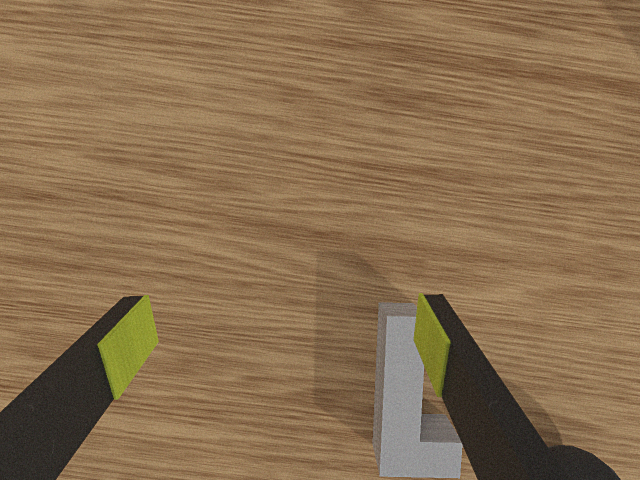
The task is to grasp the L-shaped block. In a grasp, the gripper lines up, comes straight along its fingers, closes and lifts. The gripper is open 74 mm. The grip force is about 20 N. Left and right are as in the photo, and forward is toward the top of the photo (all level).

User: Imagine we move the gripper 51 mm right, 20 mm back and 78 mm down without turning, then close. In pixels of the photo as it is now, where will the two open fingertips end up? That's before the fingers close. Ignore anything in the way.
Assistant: [327, 305] and [468, 304]

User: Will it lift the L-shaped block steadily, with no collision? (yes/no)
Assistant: yes

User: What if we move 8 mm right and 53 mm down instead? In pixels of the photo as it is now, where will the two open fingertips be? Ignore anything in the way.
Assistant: [232, 277] and [399, 276]
